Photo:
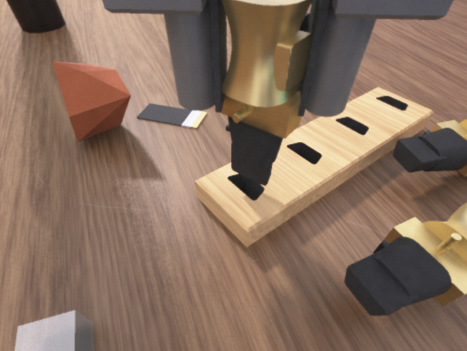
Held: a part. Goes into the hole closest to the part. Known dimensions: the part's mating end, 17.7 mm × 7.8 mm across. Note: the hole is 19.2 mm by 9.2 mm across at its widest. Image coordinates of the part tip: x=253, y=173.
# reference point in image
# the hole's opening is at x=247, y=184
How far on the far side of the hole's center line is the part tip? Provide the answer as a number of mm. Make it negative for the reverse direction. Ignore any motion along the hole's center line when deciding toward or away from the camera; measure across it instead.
-1.0
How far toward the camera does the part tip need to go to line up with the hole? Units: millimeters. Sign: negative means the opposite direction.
-1.0
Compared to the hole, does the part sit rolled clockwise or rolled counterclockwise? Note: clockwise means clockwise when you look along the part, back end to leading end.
counterclockwise
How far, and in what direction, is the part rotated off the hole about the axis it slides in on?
15 degrees counterclockwise
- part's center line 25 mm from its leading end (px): x=257, y=114
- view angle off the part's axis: 50°
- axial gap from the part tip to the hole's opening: 7.4 mm
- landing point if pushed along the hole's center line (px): x=252, y=186
